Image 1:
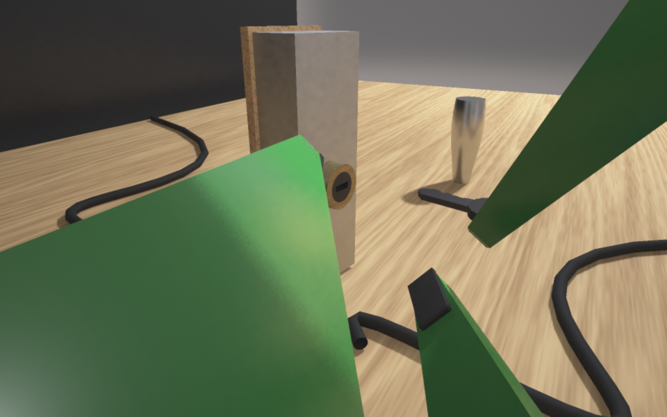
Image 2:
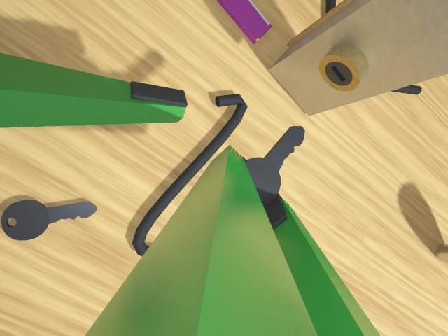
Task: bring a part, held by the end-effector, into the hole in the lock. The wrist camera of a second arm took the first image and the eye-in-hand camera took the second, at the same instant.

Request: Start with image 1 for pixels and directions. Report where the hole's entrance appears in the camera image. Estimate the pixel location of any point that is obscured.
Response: x=341, y=187

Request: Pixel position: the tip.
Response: x=419, y=191

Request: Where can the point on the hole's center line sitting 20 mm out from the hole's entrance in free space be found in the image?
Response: x=379, y=198

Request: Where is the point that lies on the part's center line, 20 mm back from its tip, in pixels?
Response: x=468, y=205

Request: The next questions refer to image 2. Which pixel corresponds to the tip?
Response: x=301, y=128

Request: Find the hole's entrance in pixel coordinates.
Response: x=338, y=73

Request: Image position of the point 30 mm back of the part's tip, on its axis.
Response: x=257, y=182

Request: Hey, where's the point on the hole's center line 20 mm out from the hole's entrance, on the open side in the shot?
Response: x=314, y=102

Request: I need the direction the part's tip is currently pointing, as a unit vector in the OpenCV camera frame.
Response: [0.63, -0.72, 0.28]

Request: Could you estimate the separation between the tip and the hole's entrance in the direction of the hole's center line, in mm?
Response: 38.2 mm

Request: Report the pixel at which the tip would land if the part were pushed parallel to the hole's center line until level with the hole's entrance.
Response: x=349, y=68

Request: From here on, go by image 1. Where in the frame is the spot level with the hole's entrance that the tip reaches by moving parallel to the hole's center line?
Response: x=341, y=171

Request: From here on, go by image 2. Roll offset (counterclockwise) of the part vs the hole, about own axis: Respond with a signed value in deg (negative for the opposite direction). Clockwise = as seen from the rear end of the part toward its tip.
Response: 0

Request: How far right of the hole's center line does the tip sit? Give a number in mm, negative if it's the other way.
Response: 2.5

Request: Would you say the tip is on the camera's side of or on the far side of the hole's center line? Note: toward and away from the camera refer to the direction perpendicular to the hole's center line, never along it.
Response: camera's side

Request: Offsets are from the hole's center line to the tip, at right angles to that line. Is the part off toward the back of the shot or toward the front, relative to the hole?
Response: Toward the front
